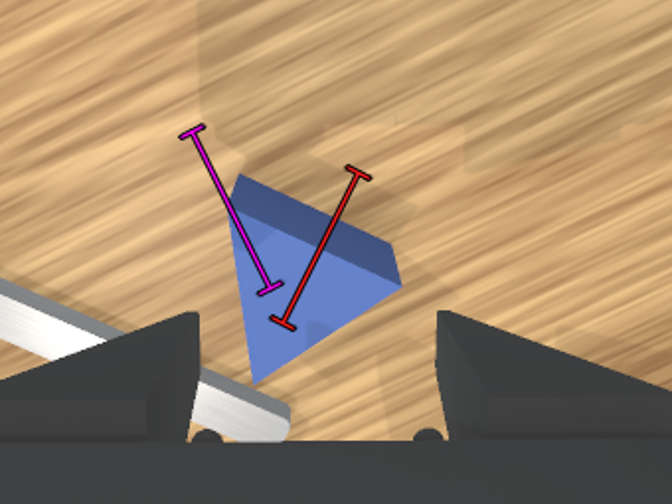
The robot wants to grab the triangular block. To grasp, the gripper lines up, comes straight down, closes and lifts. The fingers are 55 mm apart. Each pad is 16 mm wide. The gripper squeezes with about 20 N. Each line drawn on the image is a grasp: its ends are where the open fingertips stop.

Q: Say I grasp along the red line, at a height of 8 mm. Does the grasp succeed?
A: No.
